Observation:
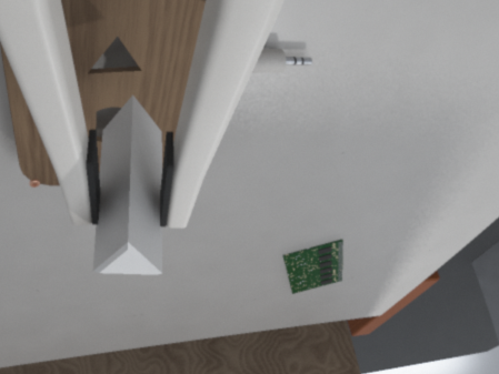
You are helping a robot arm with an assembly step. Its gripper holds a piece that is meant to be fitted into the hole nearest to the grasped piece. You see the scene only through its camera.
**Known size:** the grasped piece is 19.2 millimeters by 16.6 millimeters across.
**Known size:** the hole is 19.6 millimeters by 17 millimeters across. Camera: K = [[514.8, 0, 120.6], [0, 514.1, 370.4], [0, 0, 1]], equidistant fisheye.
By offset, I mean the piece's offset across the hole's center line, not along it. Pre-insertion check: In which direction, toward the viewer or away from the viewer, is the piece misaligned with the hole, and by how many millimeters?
Away from the viewer, 2.2 mm
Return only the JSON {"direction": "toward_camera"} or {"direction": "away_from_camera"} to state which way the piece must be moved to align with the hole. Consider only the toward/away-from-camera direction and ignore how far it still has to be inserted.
{"direction": "toward_camera"}
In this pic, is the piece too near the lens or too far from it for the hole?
Too far
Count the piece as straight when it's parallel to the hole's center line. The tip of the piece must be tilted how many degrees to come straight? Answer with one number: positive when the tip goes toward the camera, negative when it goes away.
+2.7°
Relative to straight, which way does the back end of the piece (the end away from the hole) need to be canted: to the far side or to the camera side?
Far side
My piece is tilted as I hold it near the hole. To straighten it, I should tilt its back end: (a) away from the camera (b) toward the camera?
a
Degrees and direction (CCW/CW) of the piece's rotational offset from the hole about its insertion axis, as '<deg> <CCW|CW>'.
3.9 CCW
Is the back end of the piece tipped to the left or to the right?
left
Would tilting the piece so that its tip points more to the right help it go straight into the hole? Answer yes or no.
no
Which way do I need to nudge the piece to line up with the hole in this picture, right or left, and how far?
Left, 1.1 mm
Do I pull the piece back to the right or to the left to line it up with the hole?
left
